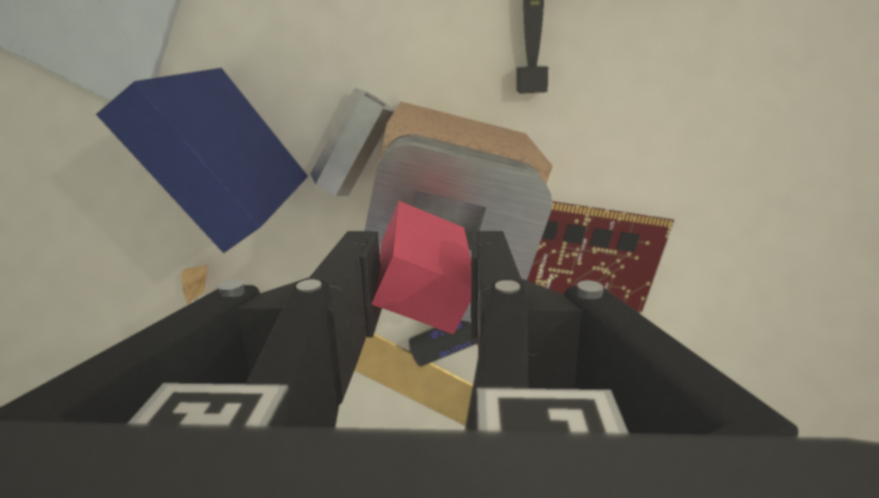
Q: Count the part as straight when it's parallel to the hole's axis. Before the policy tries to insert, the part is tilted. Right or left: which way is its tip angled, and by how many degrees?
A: Left, 3 degrees

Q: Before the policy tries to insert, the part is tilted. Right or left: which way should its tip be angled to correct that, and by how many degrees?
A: Right, 3 degrees

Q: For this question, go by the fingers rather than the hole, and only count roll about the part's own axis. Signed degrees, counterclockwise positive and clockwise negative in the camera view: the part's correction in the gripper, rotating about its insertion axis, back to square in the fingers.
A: 25°

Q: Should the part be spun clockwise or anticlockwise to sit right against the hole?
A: anticlockwise

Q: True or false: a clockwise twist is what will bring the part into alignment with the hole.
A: False

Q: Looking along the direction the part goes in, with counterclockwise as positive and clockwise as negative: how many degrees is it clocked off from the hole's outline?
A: -10°

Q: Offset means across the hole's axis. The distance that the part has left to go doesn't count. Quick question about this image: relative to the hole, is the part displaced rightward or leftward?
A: It's displaced leftward.
